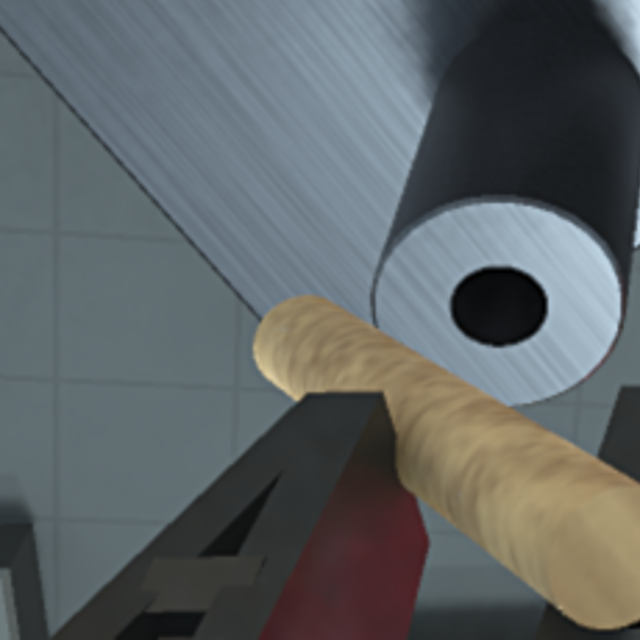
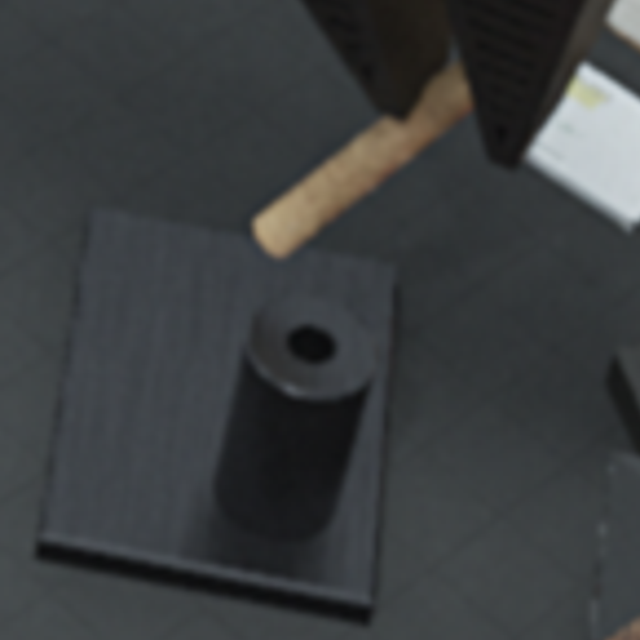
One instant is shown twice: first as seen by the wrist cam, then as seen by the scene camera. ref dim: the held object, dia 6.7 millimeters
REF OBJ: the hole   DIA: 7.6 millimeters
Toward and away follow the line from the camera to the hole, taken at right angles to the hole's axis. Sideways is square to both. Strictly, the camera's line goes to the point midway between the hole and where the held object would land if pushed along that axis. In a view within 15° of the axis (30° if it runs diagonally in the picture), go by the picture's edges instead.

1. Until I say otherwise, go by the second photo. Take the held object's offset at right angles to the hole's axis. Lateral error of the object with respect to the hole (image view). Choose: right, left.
Left
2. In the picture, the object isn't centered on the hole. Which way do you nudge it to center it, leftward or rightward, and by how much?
Rightward, 9.3 mm
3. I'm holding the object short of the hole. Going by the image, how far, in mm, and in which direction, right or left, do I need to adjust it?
9.3 mm, right
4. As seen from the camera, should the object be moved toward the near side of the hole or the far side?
near
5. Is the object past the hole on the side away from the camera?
Yes
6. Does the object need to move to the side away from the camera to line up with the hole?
No
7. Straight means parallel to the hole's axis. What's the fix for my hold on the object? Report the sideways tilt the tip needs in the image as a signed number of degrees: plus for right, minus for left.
32°
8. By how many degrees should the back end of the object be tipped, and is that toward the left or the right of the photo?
32°, toward the left.
